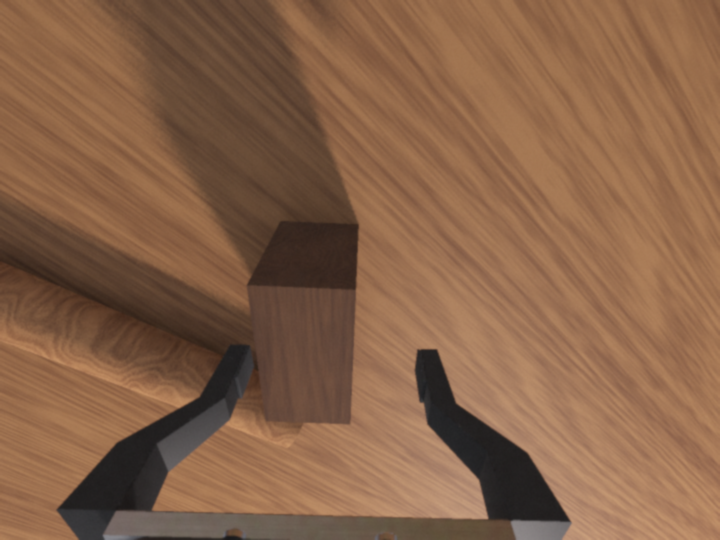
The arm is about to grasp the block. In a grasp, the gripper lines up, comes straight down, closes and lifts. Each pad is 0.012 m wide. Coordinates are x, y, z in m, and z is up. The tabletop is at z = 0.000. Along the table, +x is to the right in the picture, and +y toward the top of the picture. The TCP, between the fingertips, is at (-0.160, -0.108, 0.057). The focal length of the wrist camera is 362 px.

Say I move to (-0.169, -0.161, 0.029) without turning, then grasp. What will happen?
The fingers miss it, and close on air.

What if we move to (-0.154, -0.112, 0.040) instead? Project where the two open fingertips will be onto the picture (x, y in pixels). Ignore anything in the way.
(275, 335) and (422, 339)

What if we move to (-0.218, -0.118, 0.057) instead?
(115, 371) and (272, 375)

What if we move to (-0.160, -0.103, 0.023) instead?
(270, 295) and (408, 298)

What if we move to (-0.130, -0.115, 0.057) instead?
(326, 368) and (486, 372)
